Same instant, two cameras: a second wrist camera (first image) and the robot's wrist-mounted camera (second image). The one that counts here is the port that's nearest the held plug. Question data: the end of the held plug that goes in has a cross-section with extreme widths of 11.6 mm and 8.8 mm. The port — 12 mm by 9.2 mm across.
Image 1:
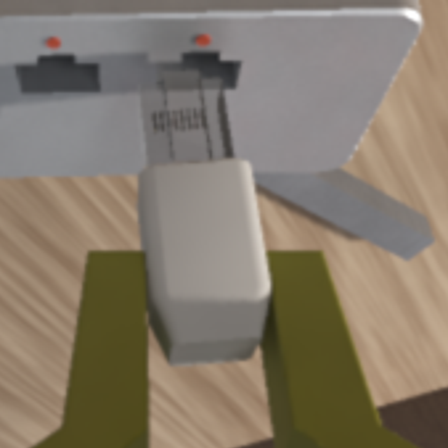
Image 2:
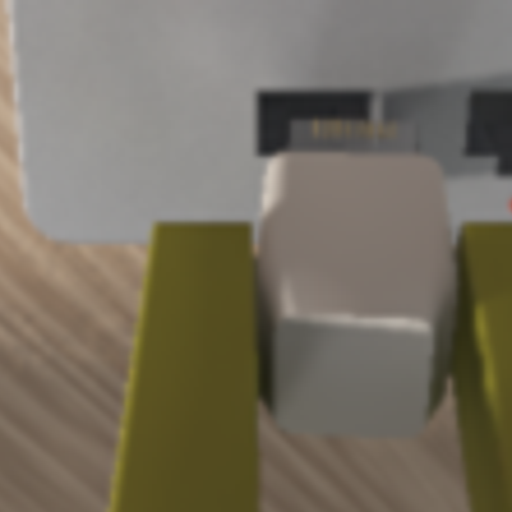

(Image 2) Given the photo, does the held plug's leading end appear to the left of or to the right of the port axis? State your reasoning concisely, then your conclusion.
Tip at [352, 152], port at [318, 123]
Gap along the axis ≈ 3.9 mm
Pushed straight in, it lands at [349, 137]
Its miss has a component of 28.5 px right
Scale that way ≈ 10.35 px/mm
Offset = 28.5 / 10.35 = 2.8 mm
Answer: Right
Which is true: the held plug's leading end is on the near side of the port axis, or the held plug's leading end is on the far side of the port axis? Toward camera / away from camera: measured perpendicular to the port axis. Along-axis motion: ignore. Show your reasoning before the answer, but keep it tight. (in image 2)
Image 2: tip at [352, 152], port at [318, 123]
Image 1: tip at [178, 93], port at [197, 76]
Let g be the gap along the axis, d the offset away from image 2's camera, and s the offset to the right in image 2
s ≈ 2.8 mm
In image 2 it looks 3.1 mm out along the axis: 0.36 g + 0.93 d - 0.03 s = 3.1
In image 1 it looks 2.2 mm out along the axis: 0.82 g - 0.57 d + 0.04 s = 2.2
Solving: g = 3.9 mm, d = 1.9 mm
Answer: Far side
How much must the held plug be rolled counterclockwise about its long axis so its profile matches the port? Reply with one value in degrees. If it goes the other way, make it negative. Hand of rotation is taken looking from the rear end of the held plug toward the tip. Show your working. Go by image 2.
Across its tip, its midline runs from [291, 150] to [413, 153]
Matched to the port, that would run from [291, 150] to [413, 153]
So it's rolled about 0°
Answer: 0
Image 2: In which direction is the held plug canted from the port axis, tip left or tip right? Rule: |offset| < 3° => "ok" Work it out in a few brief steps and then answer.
Tip at [352, 152]
30 mm back along its center line: [352, 313]
If it were straight, that would be at [380, 301]
The difference has a component of 30.3 px left
At about 13.31 px/mm, that's 30.3 / 13.31 = 2.3 mm
Its rear end leans asin(2.3 / 30) = 4° that way, so its tip points right
Answer: Right
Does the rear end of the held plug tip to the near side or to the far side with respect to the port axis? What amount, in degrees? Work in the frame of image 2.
Far side, 1°
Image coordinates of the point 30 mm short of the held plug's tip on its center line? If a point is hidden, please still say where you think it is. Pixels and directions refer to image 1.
[204, 286]
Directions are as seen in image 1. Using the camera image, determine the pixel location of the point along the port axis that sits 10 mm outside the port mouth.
[201, 135]
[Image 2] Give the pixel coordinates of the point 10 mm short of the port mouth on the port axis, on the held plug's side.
[323, 163]
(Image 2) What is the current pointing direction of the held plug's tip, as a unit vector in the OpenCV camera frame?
[0.10, -0.51, 0.86]
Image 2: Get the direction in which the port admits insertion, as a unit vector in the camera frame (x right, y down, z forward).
[0.03, -0.48, 0.88]
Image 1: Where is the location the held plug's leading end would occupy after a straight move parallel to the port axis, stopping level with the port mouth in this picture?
[177, 70]
